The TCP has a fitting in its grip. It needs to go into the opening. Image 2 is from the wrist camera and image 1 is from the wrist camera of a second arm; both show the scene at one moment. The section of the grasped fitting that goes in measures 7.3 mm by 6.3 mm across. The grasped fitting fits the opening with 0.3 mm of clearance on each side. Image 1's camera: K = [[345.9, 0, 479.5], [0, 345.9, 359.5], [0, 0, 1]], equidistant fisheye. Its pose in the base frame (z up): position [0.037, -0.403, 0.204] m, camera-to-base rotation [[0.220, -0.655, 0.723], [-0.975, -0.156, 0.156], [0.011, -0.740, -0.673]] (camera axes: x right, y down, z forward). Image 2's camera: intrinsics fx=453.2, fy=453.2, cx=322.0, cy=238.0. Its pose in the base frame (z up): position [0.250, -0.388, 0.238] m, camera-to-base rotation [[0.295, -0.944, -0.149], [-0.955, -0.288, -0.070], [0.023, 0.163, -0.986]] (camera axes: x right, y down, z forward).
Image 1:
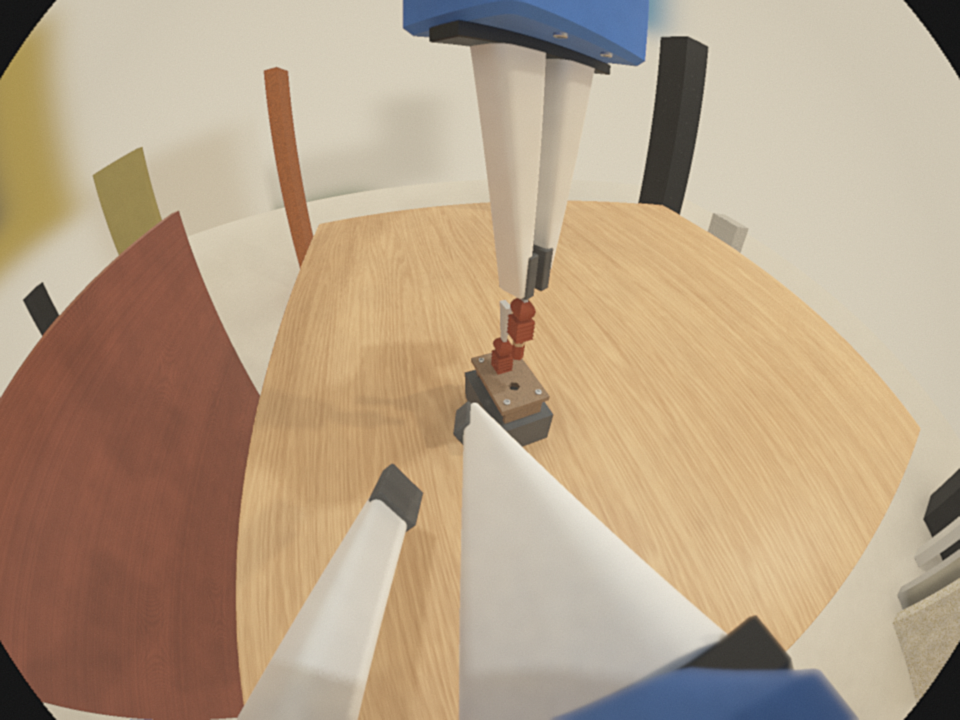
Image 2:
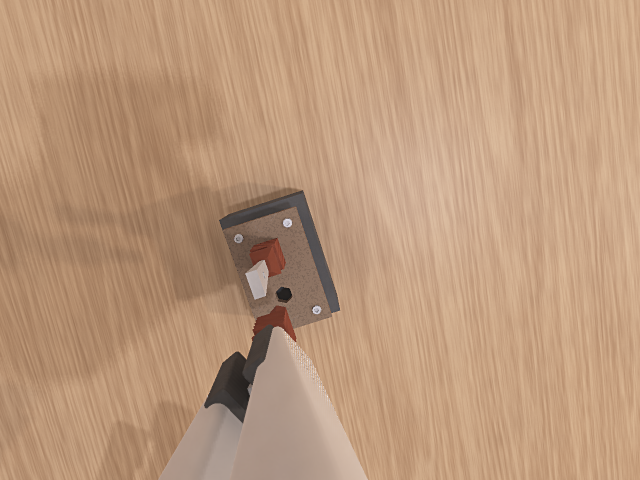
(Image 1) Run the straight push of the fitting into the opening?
Yes. It's lined up and straight, so slide it straight in.
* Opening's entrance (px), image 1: (514, 386)
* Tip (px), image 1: (517, 356)
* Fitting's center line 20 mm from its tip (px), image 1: (520, 330)
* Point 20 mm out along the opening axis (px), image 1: (516, 363)
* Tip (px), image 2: (279, 313)
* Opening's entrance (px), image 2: (283, 294)
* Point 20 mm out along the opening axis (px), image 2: (280, 309)
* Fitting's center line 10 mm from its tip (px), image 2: (277, 322)
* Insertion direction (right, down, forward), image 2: [-0.02, -0.16, 0.99]
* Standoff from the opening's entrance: 25.4 mm
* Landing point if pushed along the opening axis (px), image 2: (283, 294)
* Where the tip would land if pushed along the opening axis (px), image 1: (514, 386)

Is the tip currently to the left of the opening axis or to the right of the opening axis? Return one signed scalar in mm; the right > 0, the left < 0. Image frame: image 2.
-0.1
